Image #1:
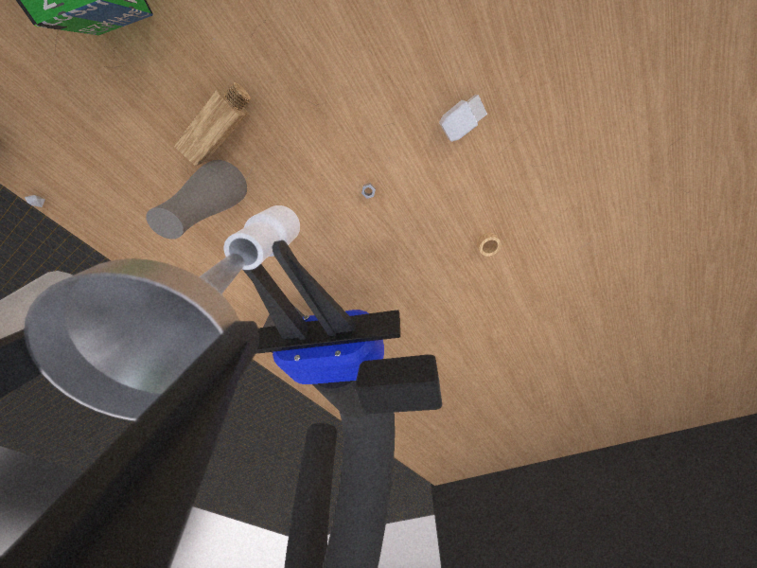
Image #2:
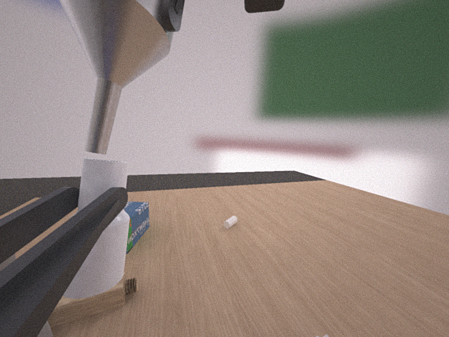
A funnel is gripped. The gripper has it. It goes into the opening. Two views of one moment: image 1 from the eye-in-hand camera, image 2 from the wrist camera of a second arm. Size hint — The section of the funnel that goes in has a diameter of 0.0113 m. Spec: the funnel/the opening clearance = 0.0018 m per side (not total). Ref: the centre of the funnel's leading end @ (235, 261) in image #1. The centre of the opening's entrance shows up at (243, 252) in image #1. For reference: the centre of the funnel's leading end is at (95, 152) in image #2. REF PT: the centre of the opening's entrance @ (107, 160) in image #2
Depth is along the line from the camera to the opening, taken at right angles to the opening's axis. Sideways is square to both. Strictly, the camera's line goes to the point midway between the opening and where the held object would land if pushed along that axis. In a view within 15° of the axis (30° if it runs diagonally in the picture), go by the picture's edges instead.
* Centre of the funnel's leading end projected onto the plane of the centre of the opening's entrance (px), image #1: (238, 259)
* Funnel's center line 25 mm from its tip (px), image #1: (215, 281)
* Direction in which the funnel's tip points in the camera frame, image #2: [-0.21, 0.98, 0.01]
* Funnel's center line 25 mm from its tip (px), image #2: (105, 105)
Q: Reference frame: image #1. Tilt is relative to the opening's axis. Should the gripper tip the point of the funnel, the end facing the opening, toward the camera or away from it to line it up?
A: Toward the camera
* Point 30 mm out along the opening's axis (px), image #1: (212, 274)
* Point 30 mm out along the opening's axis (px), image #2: (113, 105)
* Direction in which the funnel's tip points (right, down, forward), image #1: [-0.11, -0.41, 0.90]
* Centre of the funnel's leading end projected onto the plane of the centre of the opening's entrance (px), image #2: (94, 159)
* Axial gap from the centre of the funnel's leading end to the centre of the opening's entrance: 3.4 mm
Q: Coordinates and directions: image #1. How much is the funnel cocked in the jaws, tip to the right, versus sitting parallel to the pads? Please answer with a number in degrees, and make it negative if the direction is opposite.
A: -6
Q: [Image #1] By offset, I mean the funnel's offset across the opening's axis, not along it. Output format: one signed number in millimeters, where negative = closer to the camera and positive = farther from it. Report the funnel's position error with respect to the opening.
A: 5.2
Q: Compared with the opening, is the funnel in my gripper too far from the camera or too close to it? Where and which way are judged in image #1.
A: It's too far from the camera.
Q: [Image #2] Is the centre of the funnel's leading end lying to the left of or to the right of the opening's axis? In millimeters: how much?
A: 5.4 mm left
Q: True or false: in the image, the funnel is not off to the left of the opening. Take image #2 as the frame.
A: False
